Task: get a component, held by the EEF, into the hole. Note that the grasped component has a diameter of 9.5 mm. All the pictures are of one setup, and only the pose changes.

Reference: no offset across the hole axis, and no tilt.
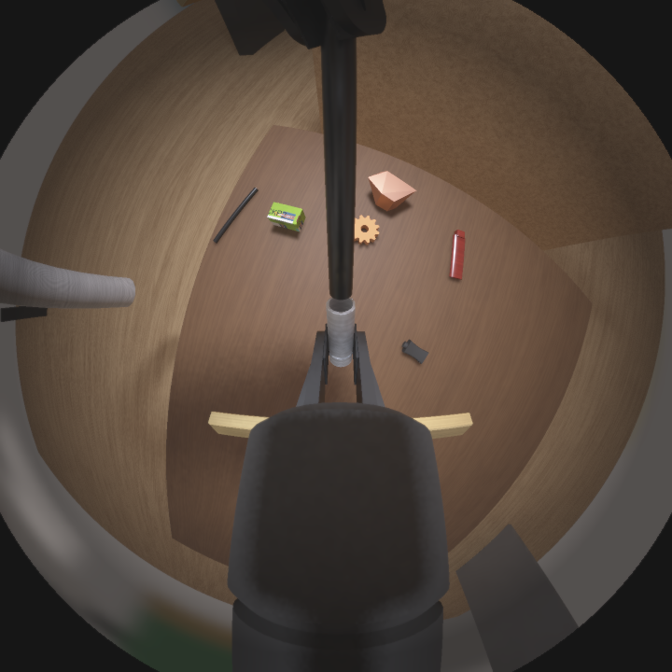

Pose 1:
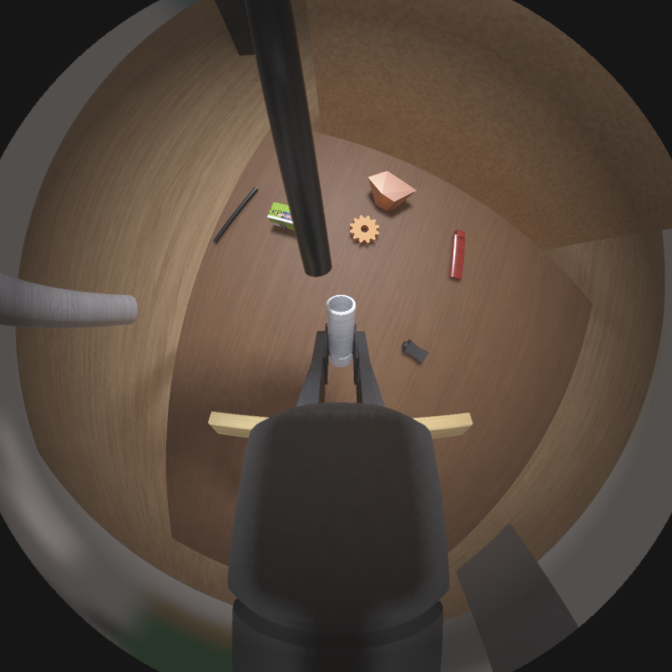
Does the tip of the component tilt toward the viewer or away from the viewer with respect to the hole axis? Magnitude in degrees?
Away, 6°

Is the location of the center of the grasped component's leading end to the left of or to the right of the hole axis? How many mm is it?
Left, 8 mm

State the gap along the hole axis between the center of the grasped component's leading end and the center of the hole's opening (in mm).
24 mm

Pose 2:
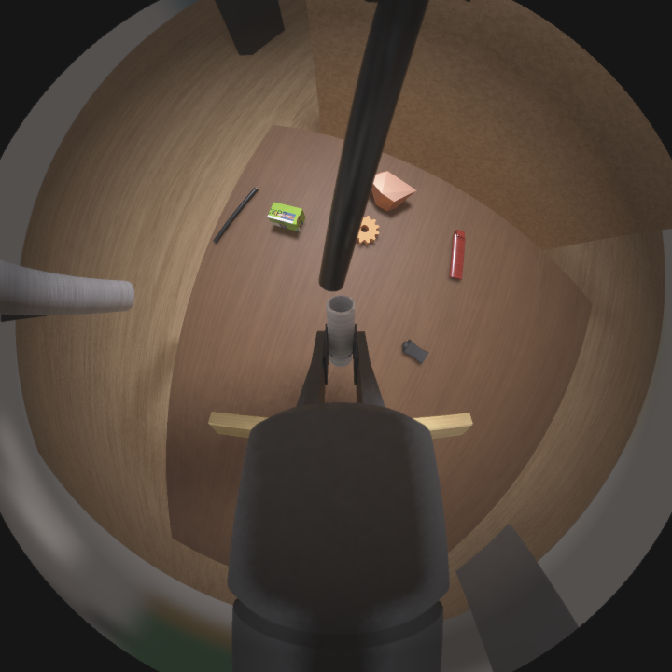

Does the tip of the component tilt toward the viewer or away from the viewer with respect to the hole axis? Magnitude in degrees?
Away, 10°

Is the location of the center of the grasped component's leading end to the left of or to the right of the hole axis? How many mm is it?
Left, 4 mm

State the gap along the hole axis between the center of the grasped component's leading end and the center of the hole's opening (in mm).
16 mm

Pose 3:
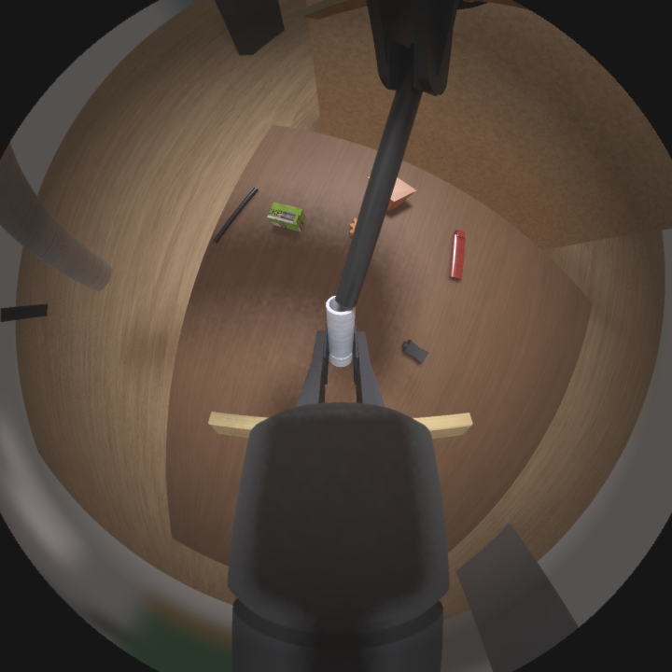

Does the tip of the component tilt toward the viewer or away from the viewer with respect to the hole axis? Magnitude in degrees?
Toward, 16°

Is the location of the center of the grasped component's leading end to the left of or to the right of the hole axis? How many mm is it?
Right, 2 mm

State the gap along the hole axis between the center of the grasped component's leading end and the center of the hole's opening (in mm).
2 mm

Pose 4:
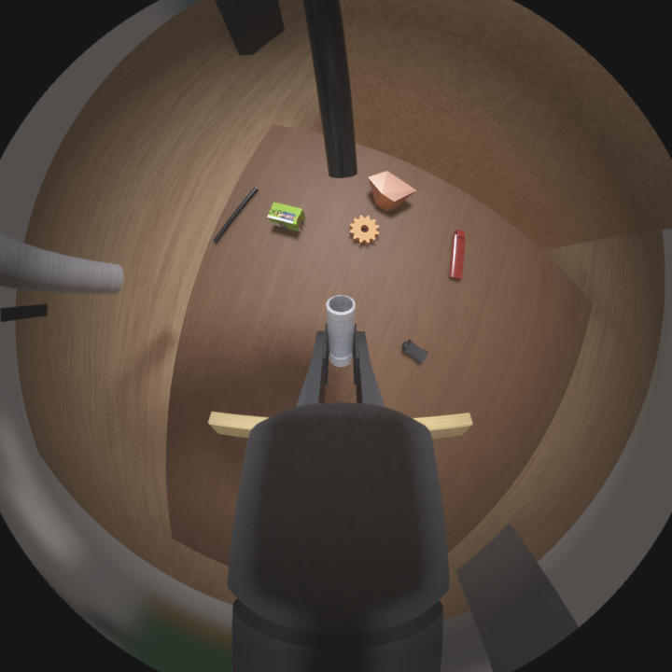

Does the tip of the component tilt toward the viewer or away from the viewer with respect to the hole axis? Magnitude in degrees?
Away, 7°

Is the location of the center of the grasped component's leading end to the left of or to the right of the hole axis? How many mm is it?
Right, 1 mm

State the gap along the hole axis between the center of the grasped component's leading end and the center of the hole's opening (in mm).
53 mm

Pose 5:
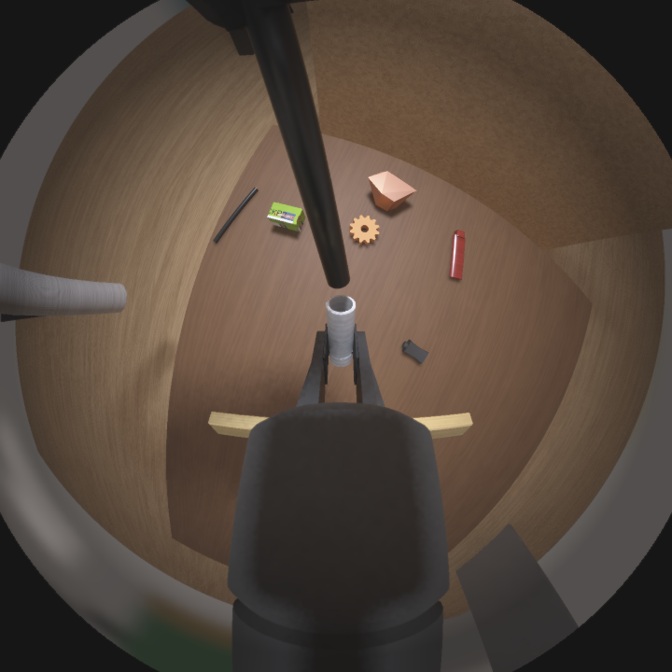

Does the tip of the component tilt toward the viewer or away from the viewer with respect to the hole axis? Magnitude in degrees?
Away, 14°

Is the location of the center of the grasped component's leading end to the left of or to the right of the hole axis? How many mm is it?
Left, 1 mm

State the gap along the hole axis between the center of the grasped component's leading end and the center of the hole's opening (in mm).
11 mm

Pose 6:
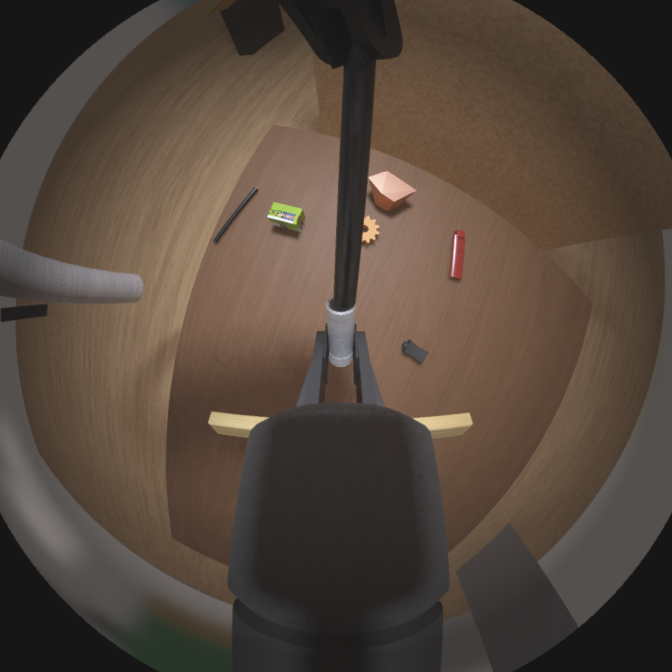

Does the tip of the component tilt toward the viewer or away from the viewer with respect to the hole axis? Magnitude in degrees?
Toward, 5°

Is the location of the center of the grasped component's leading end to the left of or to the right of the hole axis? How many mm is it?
Right, 2 mm

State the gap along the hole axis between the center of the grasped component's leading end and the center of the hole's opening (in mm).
2 mm

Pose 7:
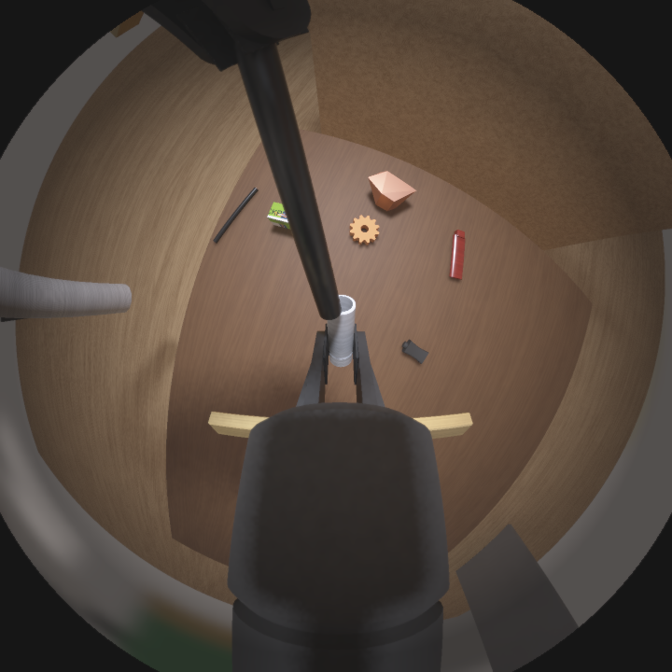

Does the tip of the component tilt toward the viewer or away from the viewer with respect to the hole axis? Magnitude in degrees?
Away, 5°

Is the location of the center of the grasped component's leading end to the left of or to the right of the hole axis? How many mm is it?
Left, 4 mm

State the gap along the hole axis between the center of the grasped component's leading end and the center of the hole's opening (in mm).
1 mm
